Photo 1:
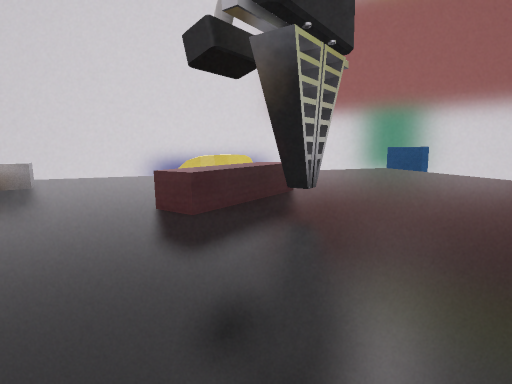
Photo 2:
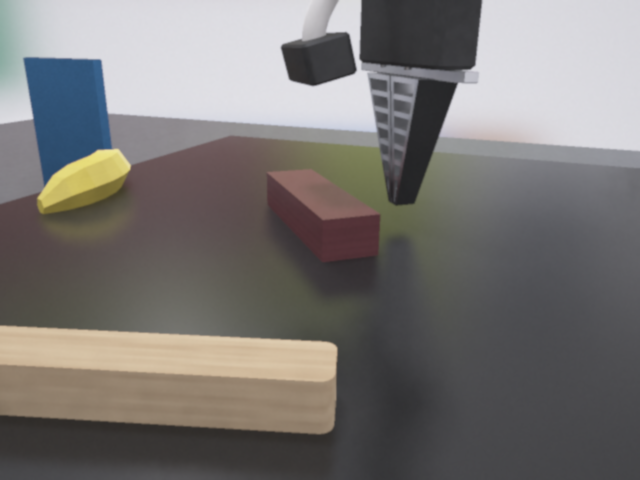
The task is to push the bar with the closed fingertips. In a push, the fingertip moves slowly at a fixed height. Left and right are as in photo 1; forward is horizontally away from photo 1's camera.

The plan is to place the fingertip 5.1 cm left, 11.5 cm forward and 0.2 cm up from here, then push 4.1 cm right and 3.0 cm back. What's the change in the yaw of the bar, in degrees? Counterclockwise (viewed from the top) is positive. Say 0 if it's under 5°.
-20
